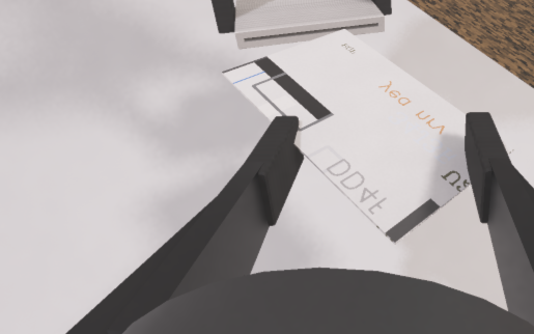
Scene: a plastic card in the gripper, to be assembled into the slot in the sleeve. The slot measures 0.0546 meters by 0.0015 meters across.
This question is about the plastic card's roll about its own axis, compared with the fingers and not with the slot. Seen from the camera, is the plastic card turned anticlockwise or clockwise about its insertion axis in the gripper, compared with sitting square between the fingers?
Clockwise
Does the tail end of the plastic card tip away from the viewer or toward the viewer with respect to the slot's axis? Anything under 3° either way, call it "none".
away
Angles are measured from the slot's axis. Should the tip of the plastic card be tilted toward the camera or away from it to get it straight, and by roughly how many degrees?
Away from the camera, 18°
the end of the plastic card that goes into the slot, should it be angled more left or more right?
right
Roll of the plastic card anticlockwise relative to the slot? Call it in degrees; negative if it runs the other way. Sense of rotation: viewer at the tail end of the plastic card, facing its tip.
-3
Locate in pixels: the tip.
(288, 49)
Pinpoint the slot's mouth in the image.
(313, 32)
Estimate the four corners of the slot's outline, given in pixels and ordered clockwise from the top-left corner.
(246, 38), (376, 23), (376, 26), (246, 41)
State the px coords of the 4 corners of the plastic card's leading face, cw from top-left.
(224, 70), (341, 29), (341, 31), (225, 72)
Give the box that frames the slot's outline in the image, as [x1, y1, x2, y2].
[246, 23, 376, 41]
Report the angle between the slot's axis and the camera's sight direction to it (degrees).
21°
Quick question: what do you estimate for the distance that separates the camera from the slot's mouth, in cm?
18.3 cm
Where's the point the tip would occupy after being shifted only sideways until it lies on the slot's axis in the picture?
(318, 44)
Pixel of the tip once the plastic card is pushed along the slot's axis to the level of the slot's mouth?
(285, 36)
